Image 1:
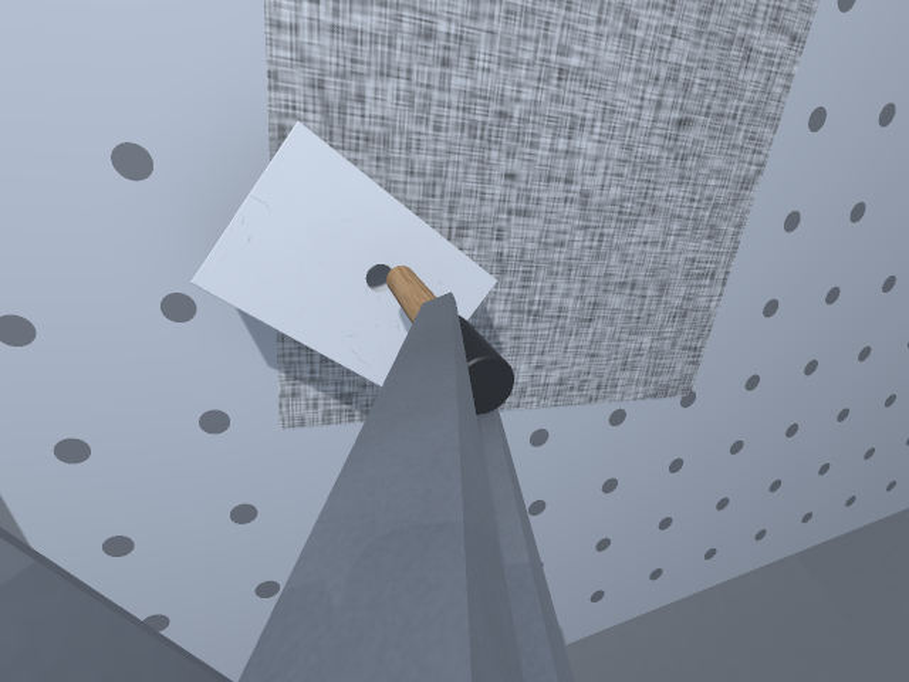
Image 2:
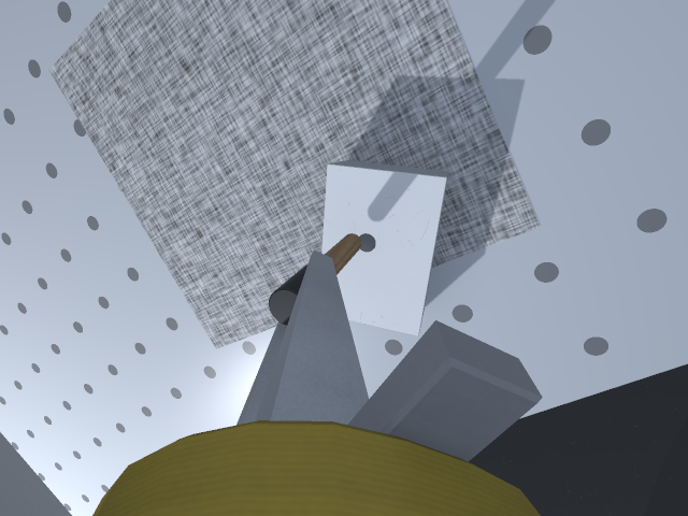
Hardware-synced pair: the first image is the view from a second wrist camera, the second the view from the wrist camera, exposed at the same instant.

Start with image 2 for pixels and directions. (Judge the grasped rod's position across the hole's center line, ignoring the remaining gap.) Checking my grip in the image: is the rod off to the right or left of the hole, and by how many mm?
Left, 4.8 mm
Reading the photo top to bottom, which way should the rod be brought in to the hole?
Toward the bottom
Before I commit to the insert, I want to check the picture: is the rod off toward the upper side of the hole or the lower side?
It's off toward the upper side in the picture.
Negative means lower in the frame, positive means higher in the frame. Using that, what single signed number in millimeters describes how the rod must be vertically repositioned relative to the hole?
-3.0 mm
